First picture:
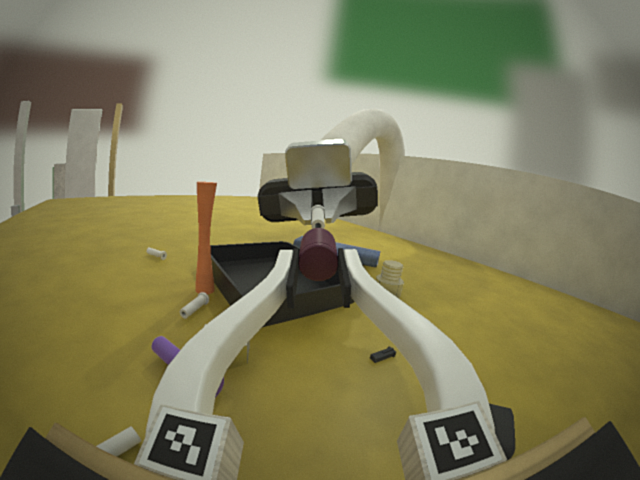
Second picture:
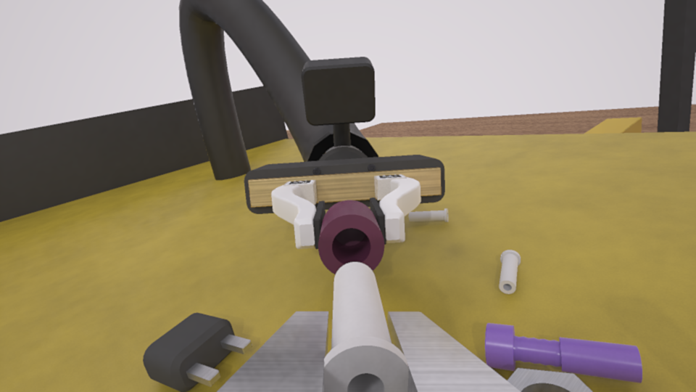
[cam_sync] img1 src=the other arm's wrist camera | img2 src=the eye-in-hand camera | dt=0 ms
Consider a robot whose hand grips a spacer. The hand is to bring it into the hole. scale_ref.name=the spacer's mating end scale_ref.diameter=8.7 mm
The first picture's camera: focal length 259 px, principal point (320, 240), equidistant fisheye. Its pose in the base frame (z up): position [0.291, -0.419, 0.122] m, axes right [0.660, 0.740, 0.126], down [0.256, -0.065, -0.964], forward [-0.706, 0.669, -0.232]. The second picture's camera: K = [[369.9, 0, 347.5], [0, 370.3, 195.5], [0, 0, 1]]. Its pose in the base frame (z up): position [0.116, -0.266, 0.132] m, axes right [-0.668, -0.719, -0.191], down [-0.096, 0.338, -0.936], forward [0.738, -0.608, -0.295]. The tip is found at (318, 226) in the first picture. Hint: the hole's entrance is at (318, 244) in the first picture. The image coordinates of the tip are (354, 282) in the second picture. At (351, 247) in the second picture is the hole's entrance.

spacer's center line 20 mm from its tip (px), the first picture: (318, 217)
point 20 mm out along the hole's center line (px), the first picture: (318, 231)
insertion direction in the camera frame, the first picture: [0.01, 0.37, -0.93]
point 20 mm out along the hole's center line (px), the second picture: (353, 272)
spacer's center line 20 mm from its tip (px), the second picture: (360, 332)
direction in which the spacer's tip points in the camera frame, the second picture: [-0.02, -0.16, 0.99]
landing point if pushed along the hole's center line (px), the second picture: (351, 243)
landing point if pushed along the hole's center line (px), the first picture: (318, 242)
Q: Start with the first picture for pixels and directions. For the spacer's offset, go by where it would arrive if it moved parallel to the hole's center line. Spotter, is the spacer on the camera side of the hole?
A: Yes
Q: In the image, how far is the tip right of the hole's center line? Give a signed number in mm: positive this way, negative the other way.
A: 0.0
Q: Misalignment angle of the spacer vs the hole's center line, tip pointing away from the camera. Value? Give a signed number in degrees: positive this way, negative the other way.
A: 0
